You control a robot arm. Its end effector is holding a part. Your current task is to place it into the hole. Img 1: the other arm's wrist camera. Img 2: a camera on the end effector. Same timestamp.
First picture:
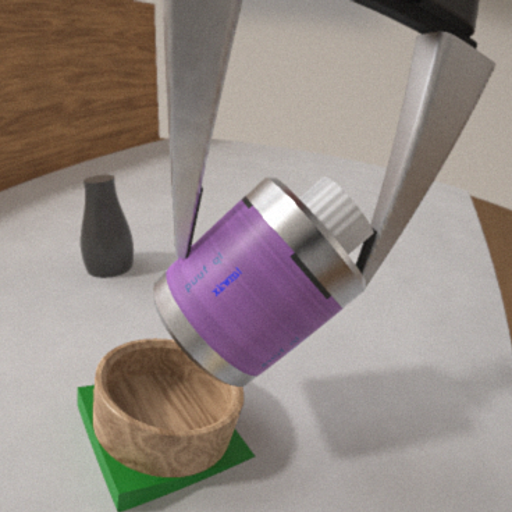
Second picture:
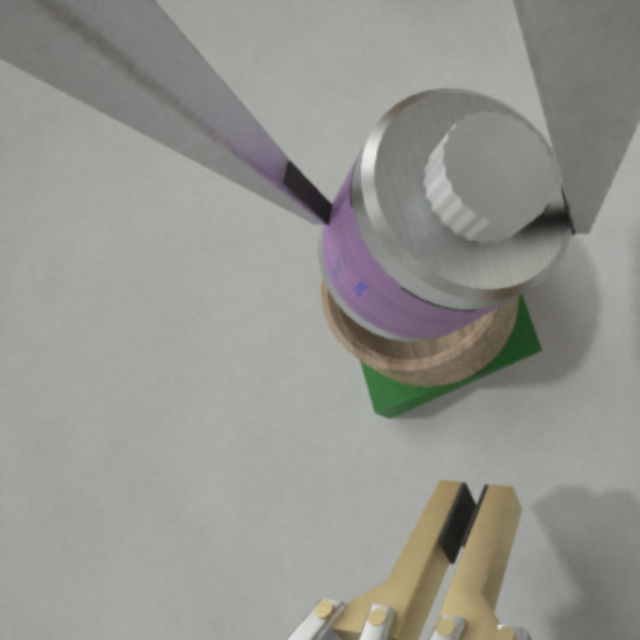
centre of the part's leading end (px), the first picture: (200, 333)
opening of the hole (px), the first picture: (171, 379)
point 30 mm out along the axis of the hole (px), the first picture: (185, 310)
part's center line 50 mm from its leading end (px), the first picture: (312, 235)
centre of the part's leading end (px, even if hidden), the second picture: (408, 258)
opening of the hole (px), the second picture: (412, 280)
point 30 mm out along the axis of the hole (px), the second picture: (377, 242)
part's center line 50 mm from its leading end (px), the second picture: (473, 195)
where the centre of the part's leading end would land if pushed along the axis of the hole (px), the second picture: (432, 286)
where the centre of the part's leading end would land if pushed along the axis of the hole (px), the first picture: (187, 384)
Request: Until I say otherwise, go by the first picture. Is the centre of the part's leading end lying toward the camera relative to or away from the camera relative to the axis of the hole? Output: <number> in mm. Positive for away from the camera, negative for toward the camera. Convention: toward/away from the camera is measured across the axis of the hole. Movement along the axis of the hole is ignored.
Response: -0.7
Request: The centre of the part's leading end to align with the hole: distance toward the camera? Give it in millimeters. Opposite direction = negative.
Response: -0.7
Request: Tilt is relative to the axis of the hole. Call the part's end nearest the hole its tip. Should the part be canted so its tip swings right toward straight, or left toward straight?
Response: Right
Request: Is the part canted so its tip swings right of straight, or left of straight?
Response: Left
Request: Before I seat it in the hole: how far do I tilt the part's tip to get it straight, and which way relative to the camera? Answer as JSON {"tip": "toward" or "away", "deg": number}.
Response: {"tip": "away", "deg": 5}
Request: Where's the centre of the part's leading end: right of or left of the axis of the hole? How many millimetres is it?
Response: right, 6.5 mm
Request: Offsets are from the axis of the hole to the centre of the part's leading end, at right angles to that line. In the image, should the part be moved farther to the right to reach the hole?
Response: No
